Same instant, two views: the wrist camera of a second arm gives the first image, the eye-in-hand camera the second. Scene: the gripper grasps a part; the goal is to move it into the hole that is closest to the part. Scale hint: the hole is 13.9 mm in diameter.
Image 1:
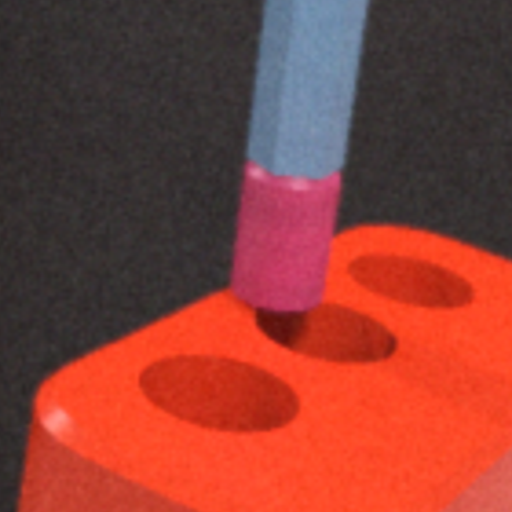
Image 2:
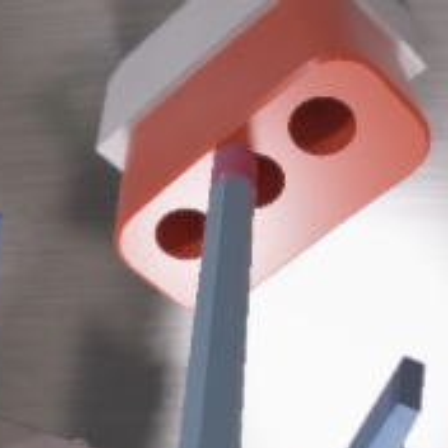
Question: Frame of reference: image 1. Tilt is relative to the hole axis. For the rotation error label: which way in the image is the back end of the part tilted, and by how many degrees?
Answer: Left, 4°
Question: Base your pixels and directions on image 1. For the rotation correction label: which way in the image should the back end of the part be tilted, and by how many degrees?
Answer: Right, 4°
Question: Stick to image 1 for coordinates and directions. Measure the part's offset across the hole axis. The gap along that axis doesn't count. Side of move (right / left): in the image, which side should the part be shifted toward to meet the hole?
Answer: Right
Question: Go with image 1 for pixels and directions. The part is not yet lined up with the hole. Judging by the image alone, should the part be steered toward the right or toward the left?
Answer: Toward the right
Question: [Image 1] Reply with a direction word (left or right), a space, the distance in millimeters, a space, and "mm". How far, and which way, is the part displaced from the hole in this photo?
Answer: left 5.2 mm
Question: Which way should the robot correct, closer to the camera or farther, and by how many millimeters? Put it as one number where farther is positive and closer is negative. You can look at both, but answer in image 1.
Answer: -3.6 mm
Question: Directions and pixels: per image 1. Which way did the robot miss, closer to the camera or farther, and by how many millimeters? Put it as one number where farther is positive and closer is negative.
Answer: +3.6 mm
